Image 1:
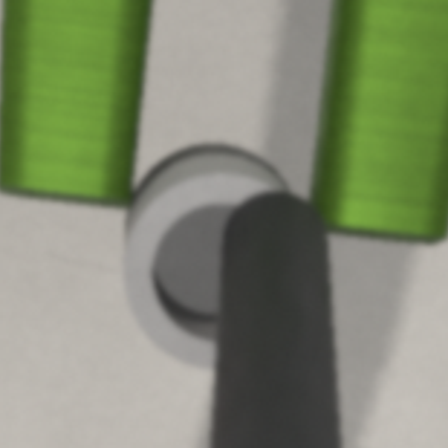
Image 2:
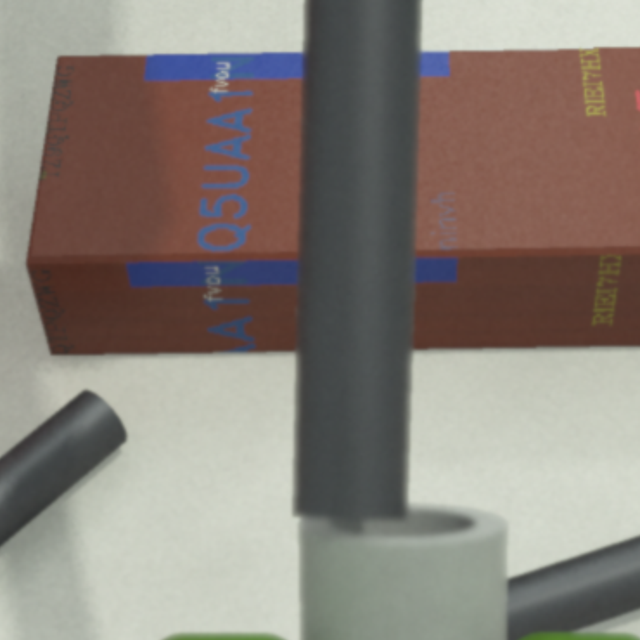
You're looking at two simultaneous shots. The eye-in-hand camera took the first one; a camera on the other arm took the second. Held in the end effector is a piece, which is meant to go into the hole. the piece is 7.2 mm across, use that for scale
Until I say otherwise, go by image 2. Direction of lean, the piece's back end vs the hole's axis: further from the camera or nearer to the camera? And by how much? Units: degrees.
Further, 9°
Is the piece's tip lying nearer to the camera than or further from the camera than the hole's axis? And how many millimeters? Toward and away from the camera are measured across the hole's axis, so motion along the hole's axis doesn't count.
Nearer, 2.5 mm
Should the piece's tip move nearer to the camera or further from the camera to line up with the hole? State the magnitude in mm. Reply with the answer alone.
Further, 2.5 mm
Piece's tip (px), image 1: x=275, y=242
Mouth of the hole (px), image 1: x=221, y=273
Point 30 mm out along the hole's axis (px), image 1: x=237, y=343
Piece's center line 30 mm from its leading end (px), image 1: x=275, y=385
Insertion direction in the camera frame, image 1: [-0.04, -0.26, 0.97]
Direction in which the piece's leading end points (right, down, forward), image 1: [0.01, -0.40, 0.92]
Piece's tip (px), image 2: x=349, y=517
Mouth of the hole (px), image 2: x=403, y=522
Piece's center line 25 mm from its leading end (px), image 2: x=360, y=107
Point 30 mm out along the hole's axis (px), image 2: x=403, y=28
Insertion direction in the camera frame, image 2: [0.00, 0.97, 0.24]
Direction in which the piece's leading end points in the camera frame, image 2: [-0.03, 1.00, 0.09]
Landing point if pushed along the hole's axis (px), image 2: x=350, y=530
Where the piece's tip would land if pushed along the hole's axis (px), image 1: x=274, y=240
